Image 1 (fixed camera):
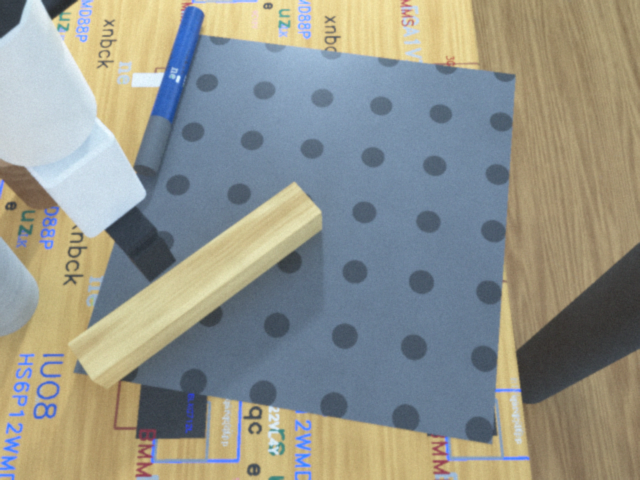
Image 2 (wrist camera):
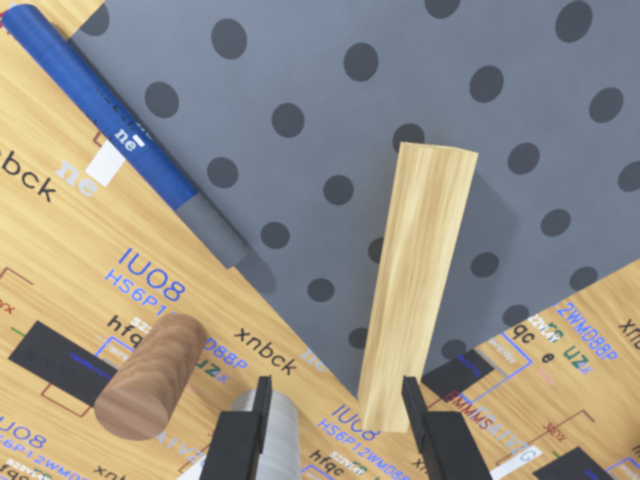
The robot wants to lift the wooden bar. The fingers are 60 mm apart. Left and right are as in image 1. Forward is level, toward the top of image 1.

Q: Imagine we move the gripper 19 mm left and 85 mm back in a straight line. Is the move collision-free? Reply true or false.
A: true
